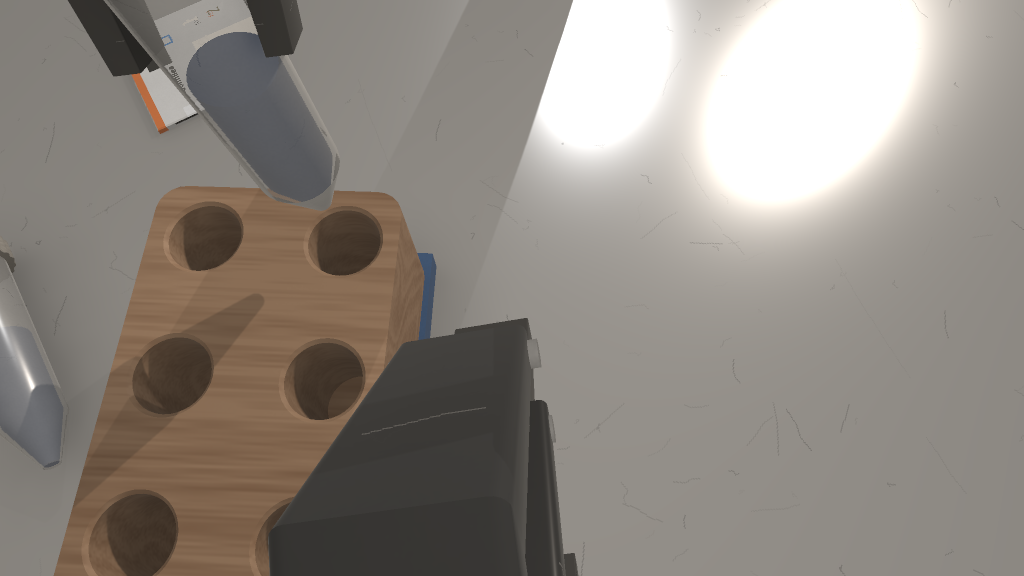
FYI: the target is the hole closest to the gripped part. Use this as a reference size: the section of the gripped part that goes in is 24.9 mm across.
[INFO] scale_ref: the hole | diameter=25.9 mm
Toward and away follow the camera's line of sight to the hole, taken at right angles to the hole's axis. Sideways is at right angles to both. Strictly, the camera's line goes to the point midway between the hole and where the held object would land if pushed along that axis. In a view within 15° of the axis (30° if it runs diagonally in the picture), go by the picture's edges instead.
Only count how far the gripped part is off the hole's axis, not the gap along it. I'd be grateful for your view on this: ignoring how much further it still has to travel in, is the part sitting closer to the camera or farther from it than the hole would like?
farther

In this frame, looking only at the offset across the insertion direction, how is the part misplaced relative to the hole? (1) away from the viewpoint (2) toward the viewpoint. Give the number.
1

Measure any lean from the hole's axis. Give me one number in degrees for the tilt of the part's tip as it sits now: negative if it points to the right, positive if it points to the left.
-2°

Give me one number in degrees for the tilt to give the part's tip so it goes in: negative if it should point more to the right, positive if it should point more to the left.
+2°
